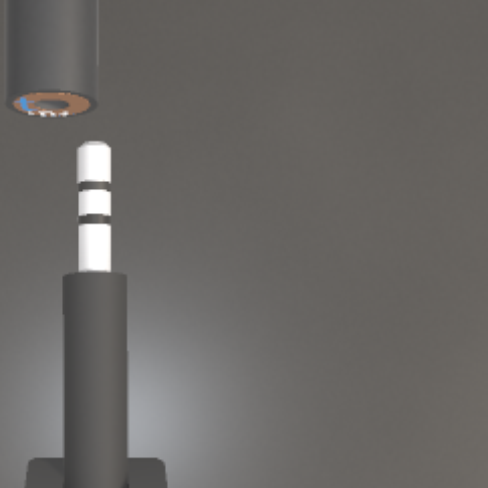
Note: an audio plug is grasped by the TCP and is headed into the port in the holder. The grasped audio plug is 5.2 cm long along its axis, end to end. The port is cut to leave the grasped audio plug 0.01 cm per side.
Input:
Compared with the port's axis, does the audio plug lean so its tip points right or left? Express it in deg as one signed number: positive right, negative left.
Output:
-1
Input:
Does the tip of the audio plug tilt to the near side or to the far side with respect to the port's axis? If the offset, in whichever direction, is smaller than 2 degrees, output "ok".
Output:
ok
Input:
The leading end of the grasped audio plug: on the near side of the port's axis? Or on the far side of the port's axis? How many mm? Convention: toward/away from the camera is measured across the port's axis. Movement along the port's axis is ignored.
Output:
2.2 mm to the far side
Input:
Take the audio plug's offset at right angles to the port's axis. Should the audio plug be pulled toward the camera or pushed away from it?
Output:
pulled
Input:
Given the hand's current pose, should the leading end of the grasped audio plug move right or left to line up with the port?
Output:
left
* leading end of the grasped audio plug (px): (94, 144)
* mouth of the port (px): (51, 104)
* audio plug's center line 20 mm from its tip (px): (95, 332)
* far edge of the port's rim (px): (51, 109)
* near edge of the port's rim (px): (51, 98)
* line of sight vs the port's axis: 73 degrees
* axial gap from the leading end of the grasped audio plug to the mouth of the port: 3.5 mm
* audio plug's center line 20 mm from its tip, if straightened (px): (93, 332)
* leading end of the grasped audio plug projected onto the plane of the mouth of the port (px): (94, 111)
